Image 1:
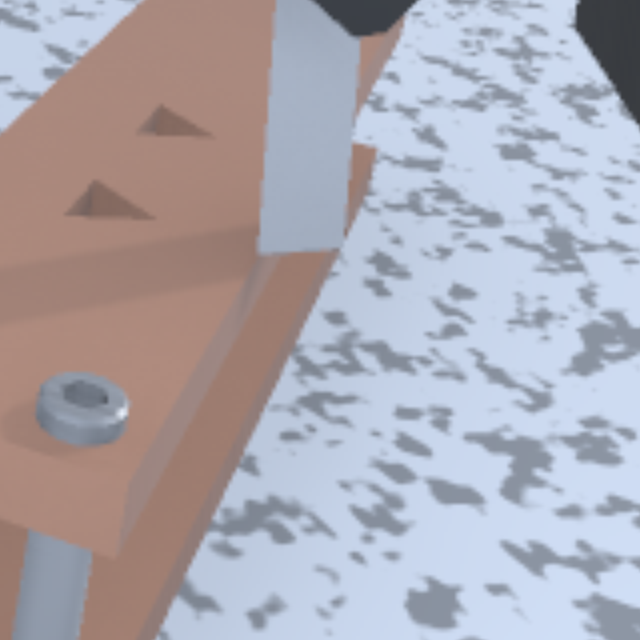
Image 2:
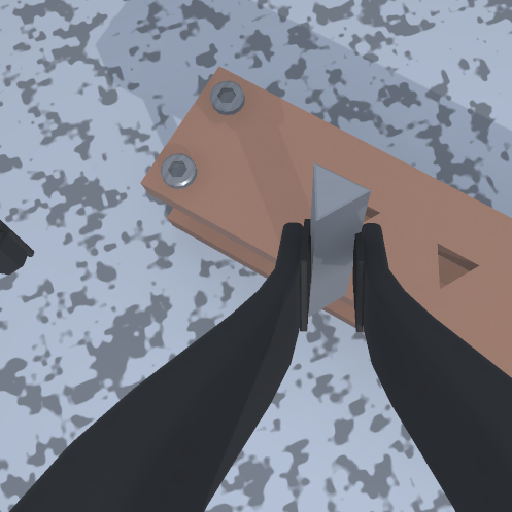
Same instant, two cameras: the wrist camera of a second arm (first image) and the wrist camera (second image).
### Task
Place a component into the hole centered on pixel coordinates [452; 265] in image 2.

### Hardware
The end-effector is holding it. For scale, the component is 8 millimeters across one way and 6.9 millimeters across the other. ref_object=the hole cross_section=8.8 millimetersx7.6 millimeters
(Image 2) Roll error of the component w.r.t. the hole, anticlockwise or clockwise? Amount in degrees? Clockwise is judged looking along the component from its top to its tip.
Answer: 2 degrees anticlockwise

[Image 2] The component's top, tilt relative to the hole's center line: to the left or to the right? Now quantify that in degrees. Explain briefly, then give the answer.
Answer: Tip at (320, 295)
30 mm back along its center line: (327, 237)
If it were straight, that would be at (317, 256)
The difference has a component of 10.0 px to the right
At about 6.96 px/mm, that's 10.0 / 6.96 = 1.4 mm
Its top leans asin(1.4 / 30) = 3° that way, so its tip points to the left
Answer: 3 degrees right

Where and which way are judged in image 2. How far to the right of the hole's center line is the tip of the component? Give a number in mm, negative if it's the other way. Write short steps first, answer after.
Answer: Tip at (320, 295), hole at (452, 265)
Gap along the axis ≈ 0.4 mm
Pushed straight in, it lands at (320, 296)
Its miss has a component of 132.2 px to the left
Scale that way ≈ 5.4 px/mm
Offset = 132.2 / 5.4 = 24.5 mm
Answer: -24.5

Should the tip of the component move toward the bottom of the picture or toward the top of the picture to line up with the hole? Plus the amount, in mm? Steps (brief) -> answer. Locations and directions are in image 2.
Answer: Tip at (320, 295), hole at (452, 265)
Gap along the axis ≈ 0.4 mm
Pushed straight in, it lands at (320, 296)
Its miss has a component of 30.1 px toward the bottom of the picture
Scale that way ≈ 5.28 px/mm
Offset = 30.1 / 5.28 = 5.7 mm
Answer: 5.7 mm up

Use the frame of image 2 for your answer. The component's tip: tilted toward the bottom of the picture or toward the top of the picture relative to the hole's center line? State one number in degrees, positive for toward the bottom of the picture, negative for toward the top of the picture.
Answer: 5

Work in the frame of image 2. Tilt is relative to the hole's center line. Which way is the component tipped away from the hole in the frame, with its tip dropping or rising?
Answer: dropping

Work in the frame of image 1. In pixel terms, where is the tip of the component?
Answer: (292, 241)

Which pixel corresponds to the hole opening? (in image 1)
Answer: (171, 125)

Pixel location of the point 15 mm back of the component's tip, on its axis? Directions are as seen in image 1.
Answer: (303, 86)

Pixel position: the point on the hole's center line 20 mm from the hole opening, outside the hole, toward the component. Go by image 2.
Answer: (473, 237)

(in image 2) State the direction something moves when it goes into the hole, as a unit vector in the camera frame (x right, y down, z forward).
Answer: [0.00, 0.27, 0.96]

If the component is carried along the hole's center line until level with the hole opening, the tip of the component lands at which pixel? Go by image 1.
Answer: (291, 245)

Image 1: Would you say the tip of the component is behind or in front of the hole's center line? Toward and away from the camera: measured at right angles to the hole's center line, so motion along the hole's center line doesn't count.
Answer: in front

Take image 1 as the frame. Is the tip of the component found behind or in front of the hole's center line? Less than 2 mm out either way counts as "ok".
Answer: in front
